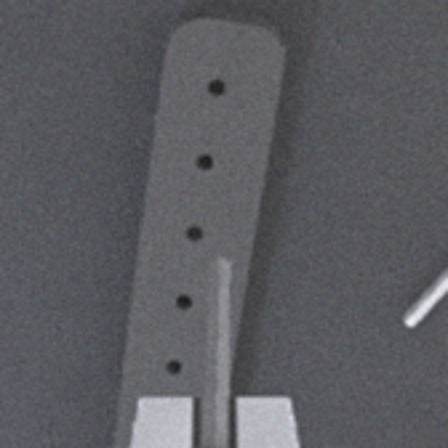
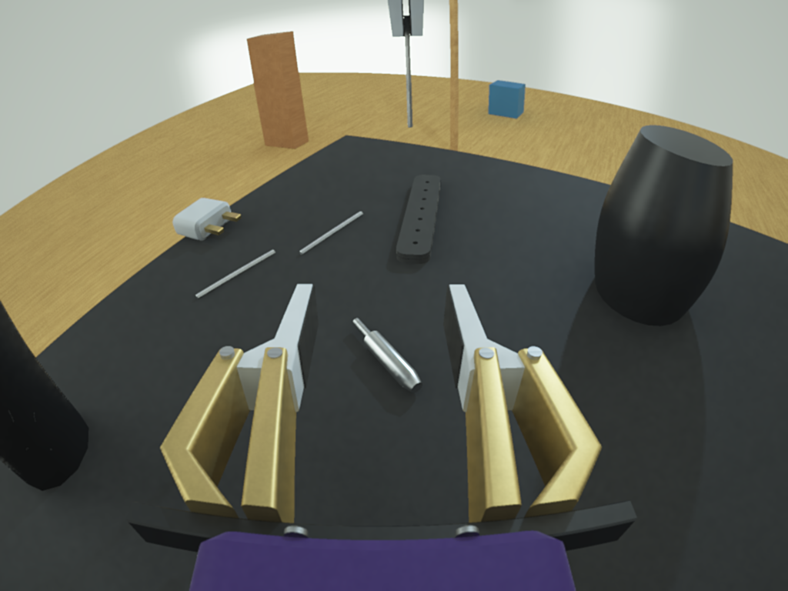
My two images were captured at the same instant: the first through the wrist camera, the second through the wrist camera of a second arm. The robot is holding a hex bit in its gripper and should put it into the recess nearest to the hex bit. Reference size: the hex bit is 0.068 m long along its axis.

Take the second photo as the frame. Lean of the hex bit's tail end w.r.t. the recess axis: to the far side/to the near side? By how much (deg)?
near side, 1°

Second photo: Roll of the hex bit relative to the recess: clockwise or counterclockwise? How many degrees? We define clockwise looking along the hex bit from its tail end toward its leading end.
Hard to tell from this view: probably between 18° clockwise and 21° counterclockwise. A closer look or another angle would help.

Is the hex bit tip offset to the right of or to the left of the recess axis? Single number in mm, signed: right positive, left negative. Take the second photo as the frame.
-1
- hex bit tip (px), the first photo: [220, 266]
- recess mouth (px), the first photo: [217, 87]
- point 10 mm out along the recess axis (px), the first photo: [216, 104]
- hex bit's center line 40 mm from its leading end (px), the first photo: [216, 402]
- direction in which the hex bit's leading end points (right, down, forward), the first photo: [-0.01, -0.53, 0.85]
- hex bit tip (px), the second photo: [410, 127]
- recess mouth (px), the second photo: [415, 242]
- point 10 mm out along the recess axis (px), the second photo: [415, 230]
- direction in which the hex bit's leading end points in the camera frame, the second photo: [0.04, 0.75, 0.66]
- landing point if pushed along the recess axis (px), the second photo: [414, 243]
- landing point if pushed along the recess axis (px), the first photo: [221, 85]

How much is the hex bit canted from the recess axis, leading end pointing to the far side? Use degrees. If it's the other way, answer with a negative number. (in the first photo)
1
